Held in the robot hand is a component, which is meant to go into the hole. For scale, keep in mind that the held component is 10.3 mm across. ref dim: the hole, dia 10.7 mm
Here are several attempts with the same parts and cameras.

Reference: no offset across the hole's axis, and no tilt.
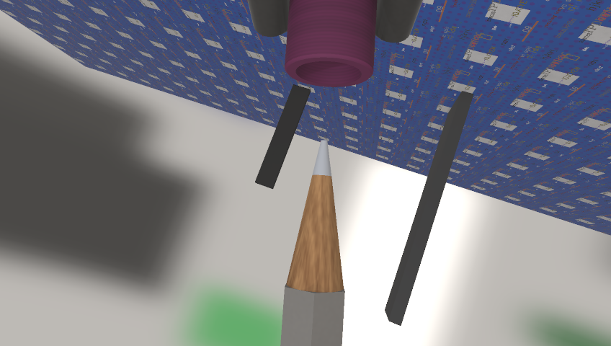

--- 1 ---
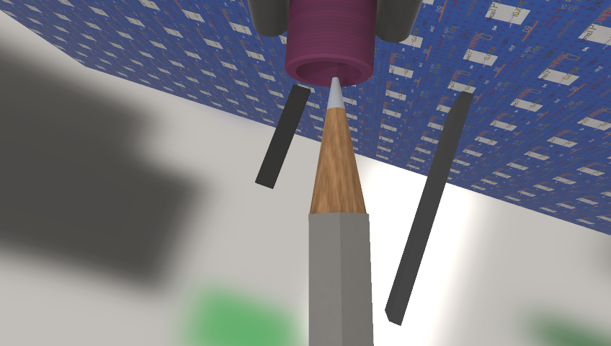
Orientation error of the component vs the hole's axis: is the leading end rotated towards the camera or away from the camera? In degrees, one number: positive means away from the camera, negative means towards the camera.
6

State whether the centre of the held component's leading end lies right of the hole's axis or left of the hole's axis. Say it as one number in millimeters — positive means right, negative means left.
1.2
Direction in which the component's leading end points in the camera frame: [0.00, -0.98, 0.21]
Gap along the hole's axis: 0.2 mm

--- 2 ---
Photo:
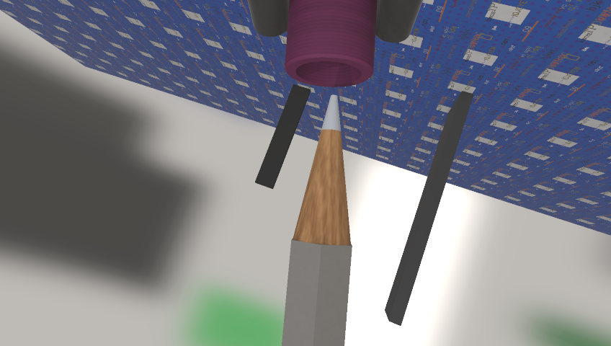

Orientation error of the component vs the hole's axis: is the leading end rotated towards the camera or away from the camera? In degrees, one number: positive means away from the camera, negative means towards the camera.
-1

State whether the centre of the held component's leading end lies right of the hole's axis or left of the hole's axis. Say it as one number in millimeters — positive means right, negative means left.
1.1
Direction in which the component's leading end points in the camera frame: [0.09, -0.99, 0.08]
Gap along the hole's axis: 4.1 mm
